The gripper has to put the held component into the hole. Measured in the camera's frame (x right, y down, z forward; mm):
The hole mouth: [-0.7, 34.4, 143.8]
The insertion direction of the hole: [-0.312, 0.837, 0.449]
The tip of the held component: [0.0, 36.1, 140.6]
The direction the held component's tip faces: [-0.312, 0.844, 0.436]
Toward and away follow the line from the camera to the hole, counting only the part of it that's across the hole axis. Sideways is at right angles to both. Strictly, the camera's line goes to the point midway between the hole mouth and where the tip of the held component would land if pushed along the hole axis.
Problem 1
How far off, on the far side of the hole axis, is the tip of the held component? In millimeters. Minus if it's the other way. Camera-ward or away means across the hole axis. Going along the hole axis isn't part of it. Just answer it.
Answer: -3.3
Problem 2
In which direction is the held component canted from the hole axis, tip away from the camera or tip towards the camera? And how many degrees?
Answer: 0.8° towards
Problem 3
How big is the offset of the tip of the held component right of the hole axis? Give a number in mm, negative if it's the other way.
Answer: 1.7
